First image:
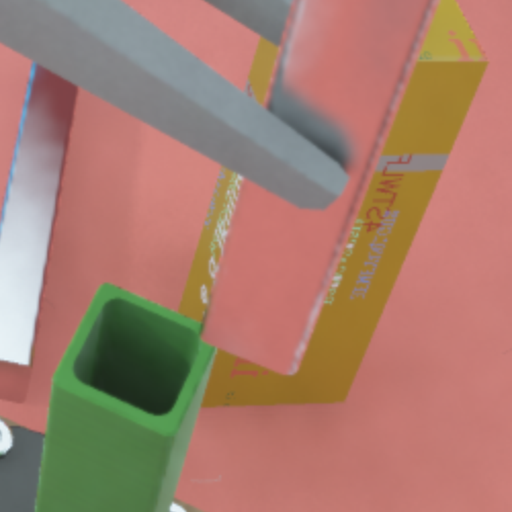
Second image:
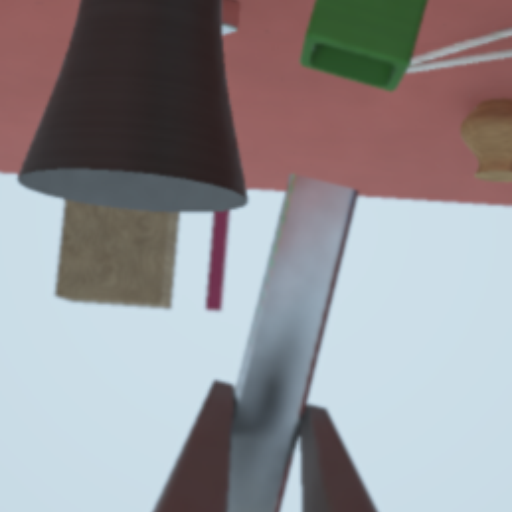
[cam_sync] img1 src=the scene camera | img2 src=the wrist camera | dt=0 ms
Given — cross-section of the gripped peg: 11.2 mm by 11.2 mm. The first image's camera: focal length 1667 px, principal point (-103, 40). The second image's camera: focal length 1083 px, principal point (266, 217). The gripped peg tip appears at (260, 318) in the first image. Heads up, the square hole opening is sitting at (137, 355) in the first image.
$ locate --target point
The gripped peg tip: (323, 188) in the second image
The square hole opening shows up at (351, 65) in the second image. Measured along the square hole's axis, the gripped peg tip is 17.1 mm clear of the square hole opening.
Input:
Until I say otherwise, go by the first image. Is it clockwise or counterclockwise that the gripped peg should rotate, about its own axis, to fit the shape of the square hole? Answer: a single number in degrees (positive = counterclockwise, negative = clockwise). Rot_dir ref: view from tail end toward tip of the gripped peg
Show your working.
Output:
Across its tip, its midline runs from (212, 298) to (309, 338)
Matched to the square hole, that would run from (212, 297) to (309, 339)
So it's rolled about 2° counterclockwise
Final answer: -2

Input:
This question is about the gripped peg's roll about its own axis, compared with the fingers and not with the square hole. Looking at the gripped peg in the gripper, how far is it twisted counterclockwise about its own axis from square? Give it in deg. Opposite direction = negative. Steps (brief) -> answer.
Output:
Across its tip, its midline runs from (212, 298) to (309, 338)
Square in the fingers, that would run from (213, 295) to (308, 341)
So it's rolled about 5° counterclockwise
Final answer: +5

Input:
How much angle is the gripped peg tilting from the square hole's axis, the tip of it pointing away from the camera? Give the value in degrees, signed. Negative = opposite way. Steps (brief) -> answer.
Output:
If it were straight, the gripped peg would be seen about 31° from end-on
It's seen about 33° from end-on
Its tail end leans 33 - 31 = 2° away from the camera, so its tip points towards the camera
Final answer: -2

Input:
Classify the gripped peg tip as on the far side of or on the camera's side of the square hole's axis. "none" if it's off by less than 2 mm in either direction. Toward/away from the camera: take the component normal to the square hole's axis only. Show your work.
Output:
The first image: tip at (260, 318), square hole at (137, 355)
The second image: tip at (323, 188), square hole at (351, 65)
Let g be the gap along the axis, d the offset away from the first image's camera, and s the offset to the right in the first image
s ≈ 12.3 mm
In the first image it looks 7.1 mm out along the axis: 0.48 g + 0.87 d - 0.05 s = 7.1
In the second image it looks 20.0 mm out along the axis: 0.95 g - 0.04 d + 0.3 s = 20.0
Solving: g = 17.1 mm, d = -0.6 mm
Final answer: none

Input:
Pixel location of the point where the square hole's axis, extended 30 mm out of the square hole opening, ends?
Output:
(166, 220)

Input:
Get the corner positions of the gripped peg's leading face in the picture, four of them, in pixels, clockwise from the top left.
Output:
(228, 260), (324, 298), (294, 379), (195, 338)

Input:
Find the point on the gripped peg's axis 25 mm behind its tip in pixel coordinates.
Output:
(304, 187)

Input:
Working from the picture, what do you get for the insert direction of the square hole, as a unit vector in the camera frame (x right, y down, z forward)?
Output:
[0.01, 0.63, 0.78]

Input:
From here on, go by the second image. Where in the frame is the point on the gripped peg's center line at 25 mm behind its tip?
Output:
(284, 339)

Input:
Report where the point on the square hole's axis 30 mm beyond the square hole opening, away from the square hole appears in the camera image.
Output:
(298, 254)

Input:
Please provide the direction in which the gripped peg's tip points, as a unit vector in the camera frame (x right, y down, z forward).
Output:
[0.25, -0.96, 0.15]

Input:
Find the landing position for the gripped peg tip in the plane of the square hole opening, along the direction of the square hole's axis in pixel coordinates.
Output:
(351, 89)

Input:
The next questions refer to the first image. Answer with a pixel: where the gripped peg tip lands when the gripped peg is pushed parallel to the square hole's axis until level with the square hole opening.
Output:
(237, 389)
